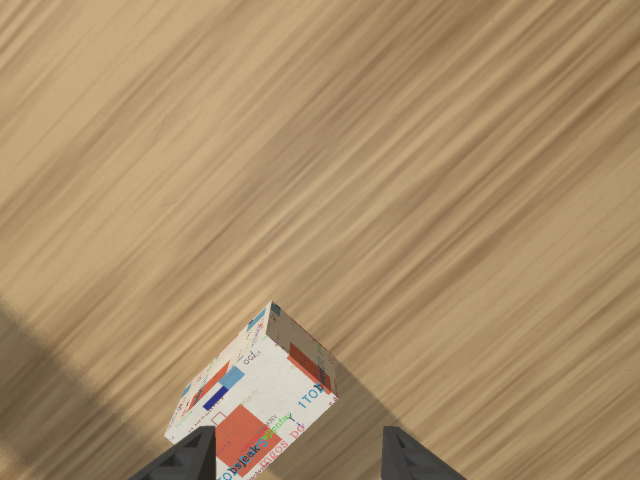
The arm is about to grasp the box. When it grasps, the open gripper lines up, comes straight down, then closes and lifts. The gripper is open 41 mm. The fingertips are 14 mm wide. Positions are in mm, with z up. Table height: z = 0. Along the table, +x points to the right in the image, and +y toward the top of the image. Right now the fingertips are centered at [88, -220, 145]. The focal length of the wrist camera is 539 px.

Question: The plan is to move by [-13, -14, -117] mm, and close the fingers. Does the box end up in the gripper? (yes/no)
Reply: no

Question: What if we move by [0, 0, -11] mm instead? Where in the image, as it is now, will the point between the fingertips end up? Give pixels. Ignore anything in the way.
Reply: [299, 428]

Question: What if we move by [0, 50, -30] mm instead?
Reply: [299, 230]

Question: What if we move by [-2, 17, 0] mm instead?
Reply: [289, 389]
